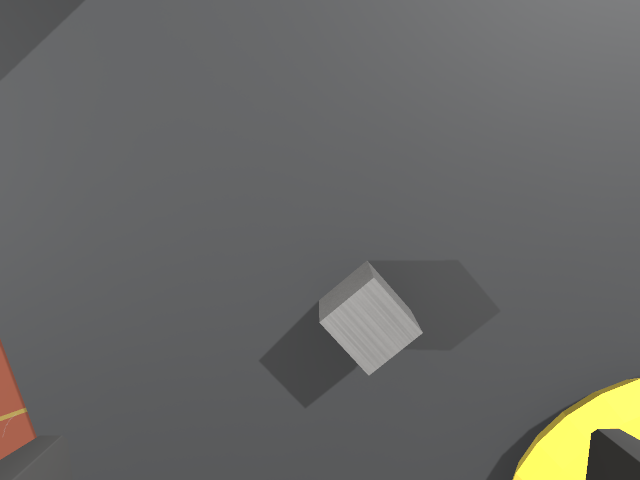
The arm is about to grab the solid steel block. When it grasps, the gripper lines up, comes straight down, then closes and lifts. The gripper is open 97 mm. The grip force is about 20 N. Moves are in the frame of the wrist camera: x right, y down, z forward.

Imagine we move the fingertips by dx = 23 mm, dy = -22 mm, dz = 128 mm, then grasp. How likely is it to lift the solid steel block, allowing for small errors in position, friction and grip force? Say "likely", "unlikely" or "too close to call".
too close to call

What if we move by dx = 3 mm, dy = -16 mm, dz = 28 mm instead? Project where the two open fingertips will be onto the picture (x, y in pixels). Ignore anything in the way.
(139, 353) and (539, 348)

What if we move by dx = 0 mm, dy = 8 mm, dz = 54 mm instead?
(161, 413) and (491, 410)
